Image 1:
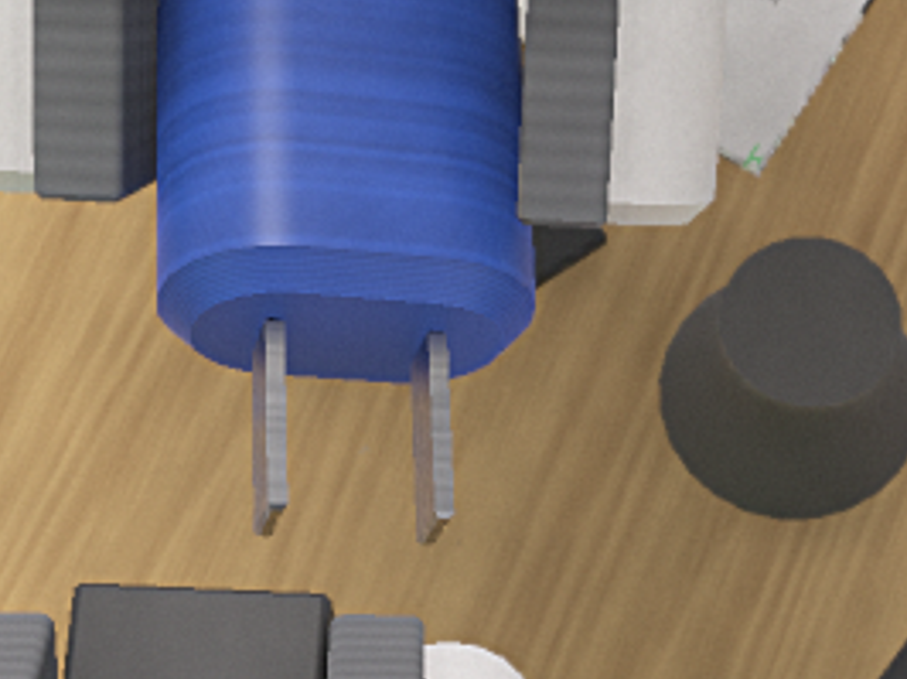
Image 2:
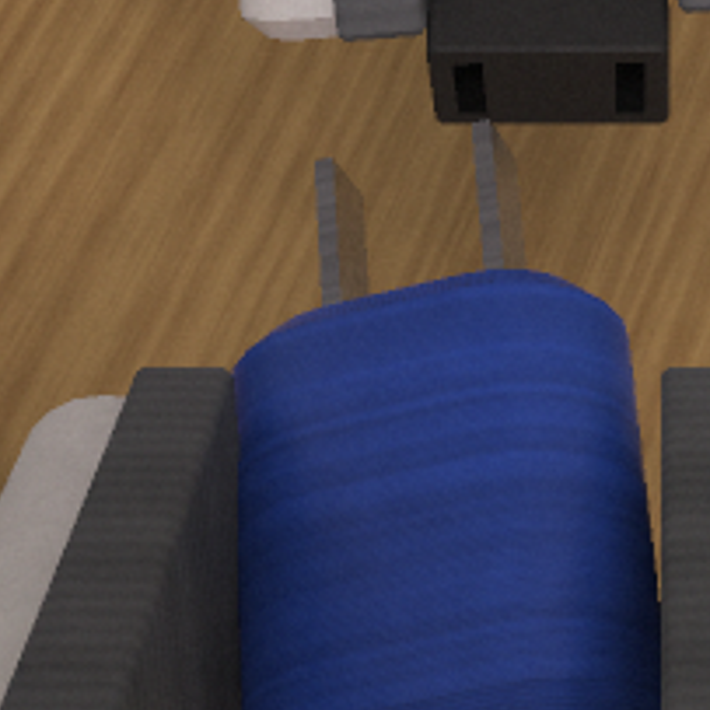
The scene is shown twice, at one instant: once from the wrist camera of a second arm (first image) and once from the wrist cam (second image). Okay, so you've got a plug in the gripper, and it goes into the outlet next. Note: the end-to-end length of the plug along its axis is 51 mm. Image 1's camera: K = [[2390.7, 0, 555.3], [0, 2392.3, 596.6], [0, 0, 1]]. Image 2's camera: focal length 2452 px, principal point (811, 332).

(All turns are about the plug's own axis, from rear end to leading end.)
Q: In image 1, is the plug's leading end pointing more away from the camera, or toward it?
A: Toward

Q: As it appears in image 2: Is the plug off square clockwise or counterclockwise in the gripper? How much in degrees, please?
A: Counterclockwise, 15.5 degrees
